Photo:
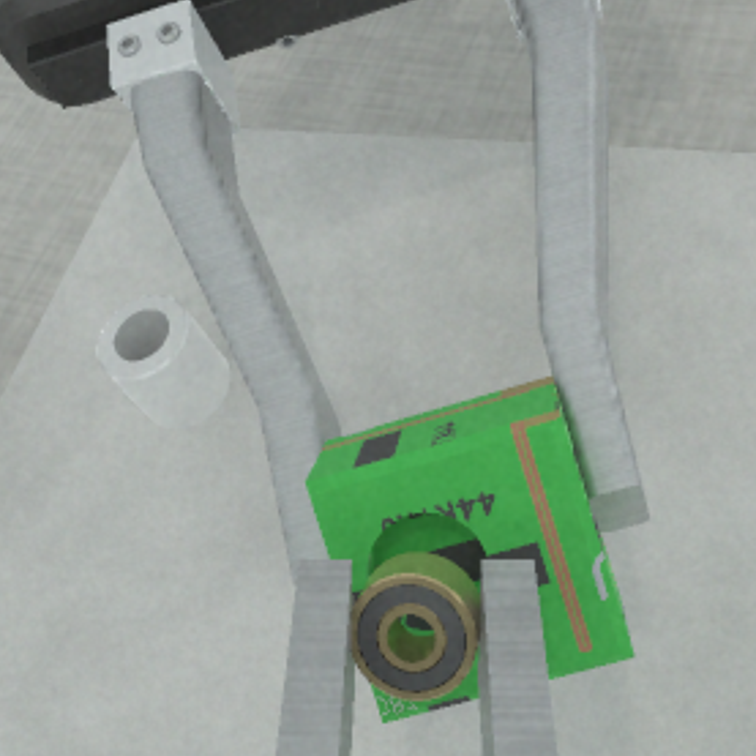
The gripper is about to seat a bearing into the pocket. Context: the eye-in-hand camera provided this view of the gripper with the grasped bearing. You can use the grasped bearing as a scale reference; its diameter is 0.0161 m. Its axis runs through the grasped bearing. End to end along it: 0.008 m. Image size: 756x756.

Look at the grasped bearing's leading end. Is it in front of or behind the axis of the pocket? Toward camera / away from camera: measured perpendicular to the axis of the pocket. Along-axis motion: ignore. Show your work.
Leading end at (421, 613), pocket at (428, 571)
Gap along the axis ≈ 9.2 mm
Pushed straight in, it lands at (425, 584)
Its miss has a component of 12.8 px away from the viewer
Scale that way ≈ 7.11 px/mm
Offset = 12.8 / 7.11 = 1.8 mm
=> Behind
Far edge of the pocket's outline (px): (418, 629)
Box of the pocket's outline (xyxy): [367, 512, 489, 630]
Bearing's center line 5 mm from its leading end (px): (414, 629)
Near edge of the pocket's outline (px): (437, 513)
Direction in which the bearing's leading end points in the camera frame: [0.17, -0.08, 0.98]
